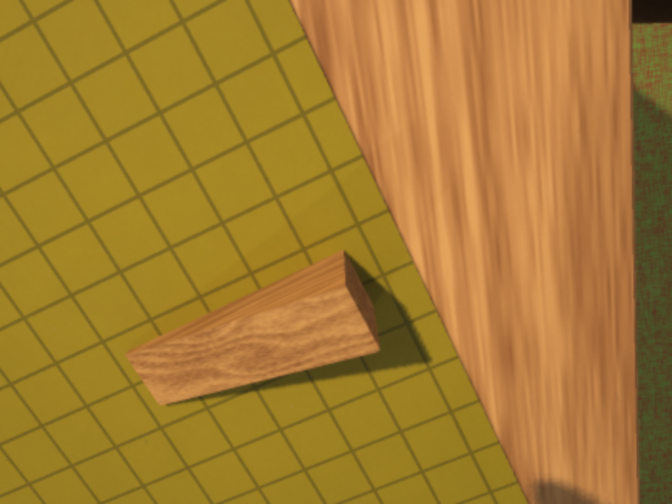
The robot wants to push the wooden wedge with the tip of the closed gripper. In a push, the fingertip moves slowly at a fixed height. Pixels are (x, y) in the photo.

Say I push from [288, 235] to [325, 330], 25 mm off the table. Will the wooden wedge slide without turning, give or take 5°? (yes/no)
no
